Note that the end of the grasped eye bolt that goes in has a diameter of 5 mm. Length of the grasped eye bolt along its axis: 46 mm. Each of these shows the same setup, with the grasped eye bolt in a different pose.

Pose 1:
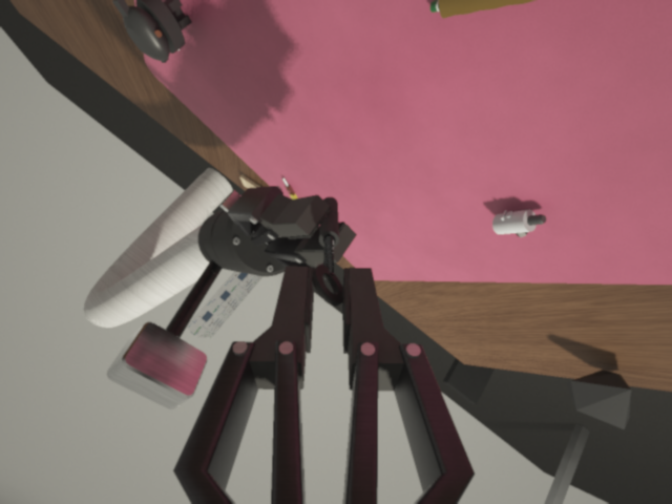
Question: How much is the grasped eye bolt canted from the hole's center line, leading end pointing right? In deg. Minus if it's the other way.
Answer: 0.0
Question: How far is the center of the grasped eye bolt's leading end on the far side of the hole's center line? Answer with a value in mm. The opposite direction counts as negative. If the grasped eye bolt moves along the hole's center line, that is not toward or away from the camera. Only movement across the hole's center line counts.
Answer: 0.0
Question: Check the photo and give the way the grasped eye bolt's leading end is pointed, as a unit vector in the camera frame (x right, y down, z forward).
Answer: [0.00, -0.58, 0.82]

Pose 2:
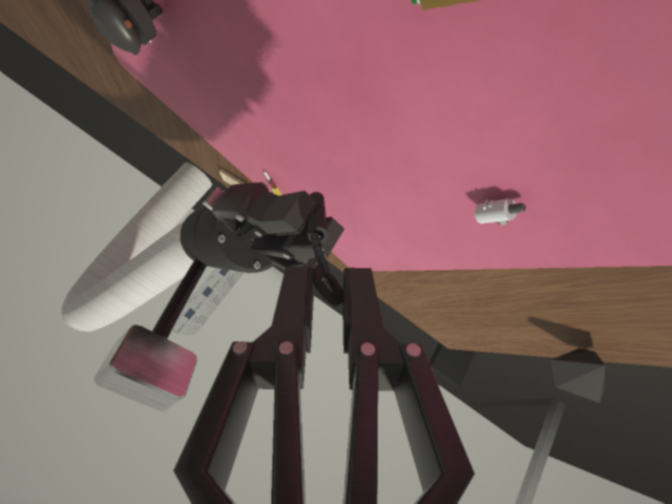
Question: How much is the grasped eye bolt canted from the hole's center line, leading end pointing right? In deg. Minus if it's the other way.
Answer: -7.7
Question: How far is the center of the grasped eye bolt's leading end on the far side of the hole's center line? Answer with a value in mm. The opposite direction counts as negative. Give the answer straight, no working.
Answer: -1.3
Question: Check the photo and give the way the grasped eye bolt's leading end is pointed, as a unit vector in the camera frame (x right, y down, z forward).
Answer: [-0.20, -0.63, 0.75]

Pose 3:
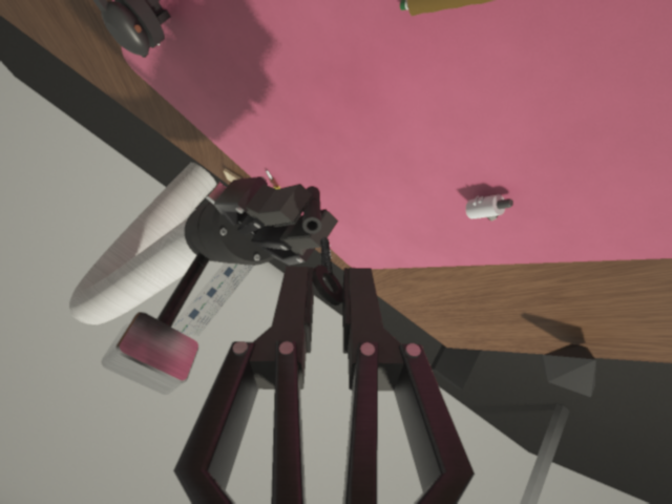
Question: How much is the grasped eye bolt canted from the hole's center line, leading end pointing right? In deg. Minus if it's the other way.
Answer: -0.5
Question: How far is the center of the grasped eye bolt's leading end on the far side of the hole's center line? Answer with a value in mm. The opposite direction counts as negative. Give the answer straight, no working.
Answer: +0.6
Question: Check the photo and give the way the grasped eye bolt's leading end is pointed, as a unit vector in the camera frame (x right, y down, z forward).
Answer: [-0.06, -0.56, 0.83]

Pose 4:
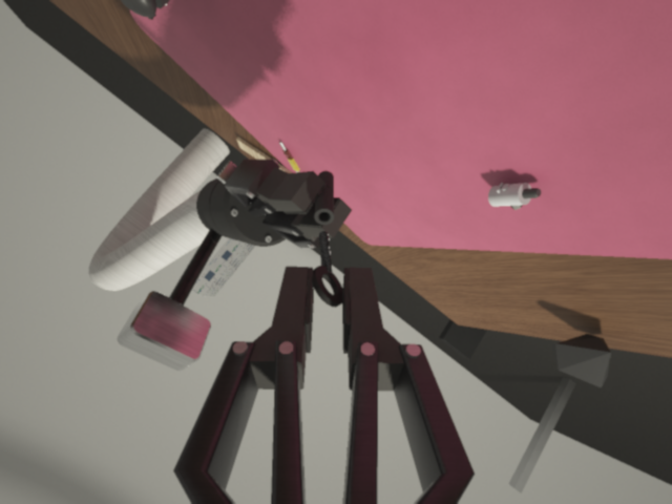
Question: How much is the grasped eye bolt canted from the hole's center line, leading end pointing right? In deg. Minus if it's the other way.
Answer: -4.2
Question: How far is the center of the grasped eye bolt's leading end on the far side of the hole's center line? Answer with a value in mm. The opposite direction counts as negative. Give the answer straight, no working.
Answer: +2.8
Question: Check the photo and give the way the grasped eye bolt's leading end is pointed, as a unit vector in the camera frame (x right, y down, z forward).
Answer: [-0.07, -0.66, 0.75]

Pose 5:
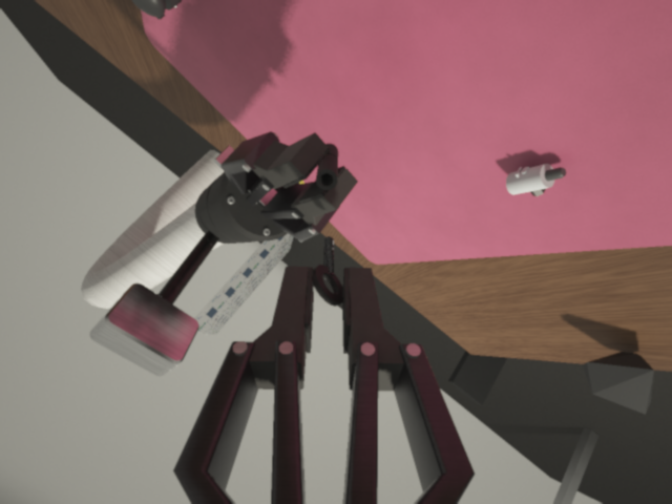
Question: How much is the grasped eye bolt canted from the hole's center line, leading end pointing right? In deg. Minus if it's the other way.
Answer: -1.2
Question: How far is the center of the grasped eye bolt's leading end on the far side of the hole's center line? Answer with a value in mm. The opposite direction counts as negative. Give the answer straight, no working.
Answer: +31.5
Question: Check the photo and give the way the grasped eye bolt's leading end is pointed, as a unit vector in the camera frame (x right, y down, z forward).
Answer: [0.00, -0.58, 0.82]

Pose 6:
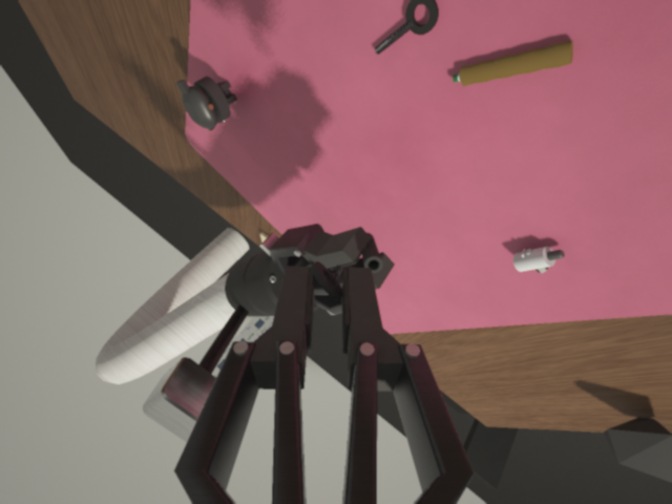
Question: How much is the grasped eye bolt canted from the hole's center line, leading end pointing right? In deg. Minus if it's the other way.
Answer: +5.2
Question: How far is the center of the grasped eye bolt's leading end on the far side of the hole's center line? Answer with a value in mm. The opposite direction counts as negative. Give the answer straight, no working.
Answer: -5.3
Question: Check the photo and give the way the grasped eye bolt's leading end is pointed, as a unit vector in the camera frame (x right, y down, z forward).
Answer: [0.14, -0.10, 0.98]

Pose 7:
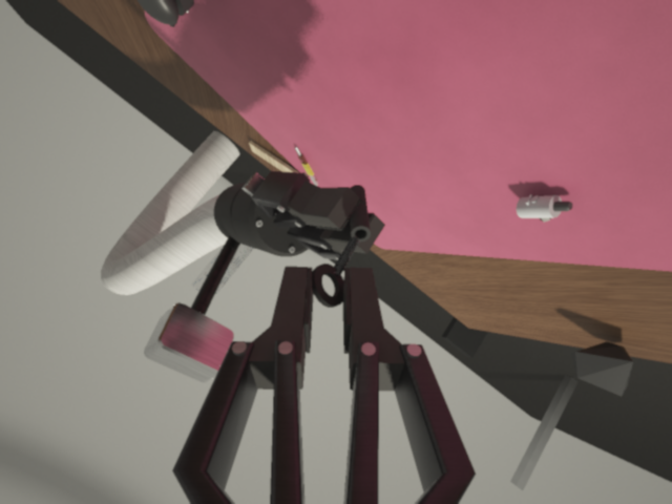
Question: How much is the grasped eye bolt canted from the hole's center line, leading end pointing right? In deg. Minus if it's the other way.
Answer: +20.2
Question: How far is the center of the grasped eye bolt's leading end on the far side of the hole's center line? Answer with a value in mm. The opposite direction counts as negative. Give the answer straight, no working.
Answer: -1.0
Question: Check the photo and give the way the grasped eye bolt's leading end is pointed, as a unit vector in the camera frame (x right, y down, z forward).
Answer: [0.36, -0.57, 0.74]

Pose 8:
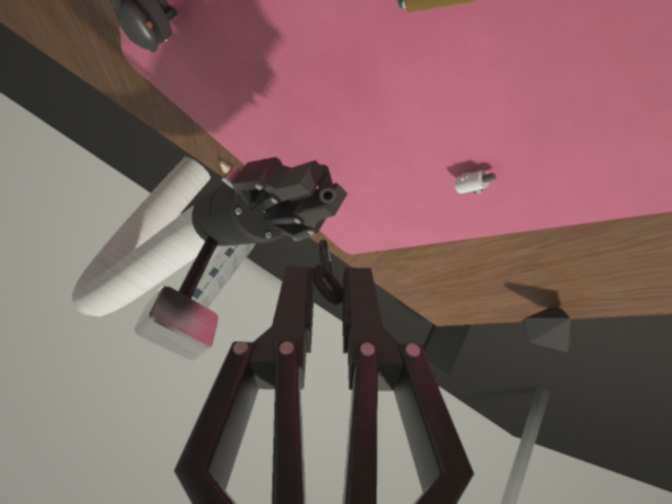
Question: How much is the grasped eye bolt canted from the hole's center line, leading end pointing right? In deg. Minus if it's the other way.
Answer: +0.8
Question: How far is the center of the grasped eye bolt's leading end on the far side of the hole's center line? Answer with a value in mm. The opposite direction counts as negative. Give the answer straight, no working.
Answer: +1.7
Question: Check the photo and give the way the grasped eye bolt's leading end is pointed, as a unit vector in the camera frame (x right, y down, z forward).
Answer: [-0.08, -0.53, 0.85]
